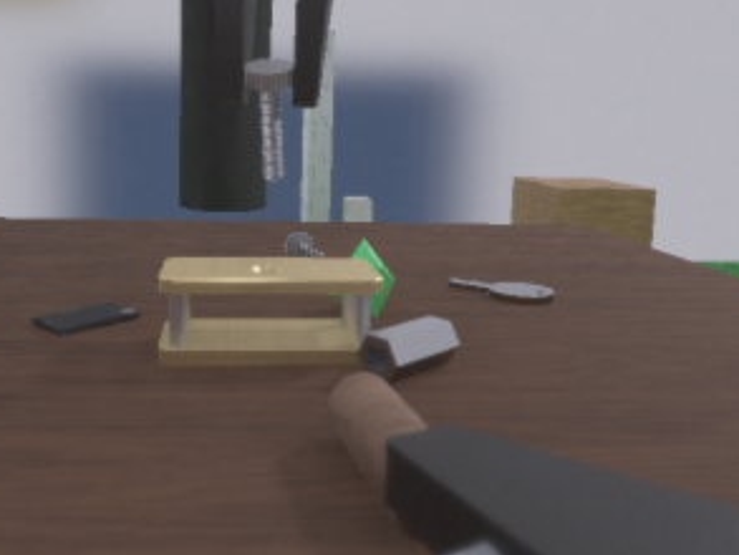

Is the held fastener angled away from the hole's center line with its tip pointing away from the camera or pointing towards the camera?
away
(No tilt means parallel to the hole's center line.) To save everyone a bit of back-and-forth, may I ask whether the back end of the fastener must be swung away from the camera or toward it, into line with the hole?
Away
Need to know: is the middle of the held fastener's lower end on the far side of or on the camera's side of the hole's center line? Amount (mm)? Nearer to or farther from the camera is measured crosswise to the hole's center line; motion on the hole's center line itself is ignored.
Can't tell exactly from this view: somewhere between 2.0 mm to the camera's side and 14.0 mm to the far side. A closer look or another angle would help.
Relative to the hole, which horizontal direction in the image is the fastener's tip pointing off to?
Right
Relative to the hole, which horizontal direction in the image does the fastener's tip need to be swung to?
Left
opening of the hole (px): (267, 269)
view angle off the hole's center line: 78°
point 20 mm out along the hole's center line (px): (268, 203)
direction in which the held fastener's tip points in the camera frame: [0.03, 0.89, 0.46]
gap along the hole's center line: 27.4 mm
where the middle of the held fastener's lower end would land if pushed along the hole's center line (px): (272, 267)
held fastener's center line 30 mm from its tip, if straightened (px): (275, 76)
